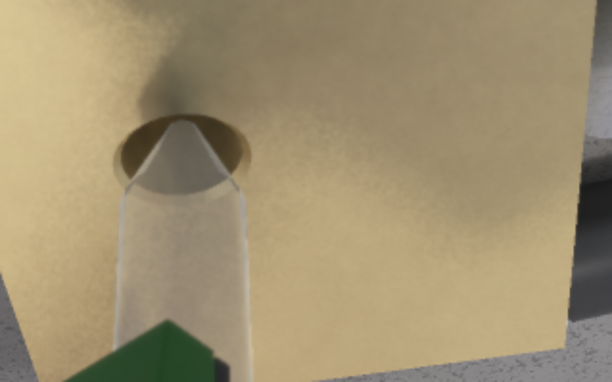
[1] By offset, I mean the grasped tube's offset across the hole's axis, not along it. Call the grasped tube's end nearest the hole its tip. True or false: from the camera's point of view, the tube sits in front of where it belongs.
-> True
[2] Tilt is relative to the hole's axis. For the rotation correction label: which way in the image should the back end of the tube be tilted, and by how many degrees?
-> Right, 4°
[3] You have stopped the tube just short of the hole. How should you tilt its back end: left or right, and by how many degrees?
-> Right, 4°
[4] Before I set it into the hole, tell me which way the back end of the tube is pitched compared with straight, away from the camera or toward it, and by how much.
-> Toward the camera by 5°
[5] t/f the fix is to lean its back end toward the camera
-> false
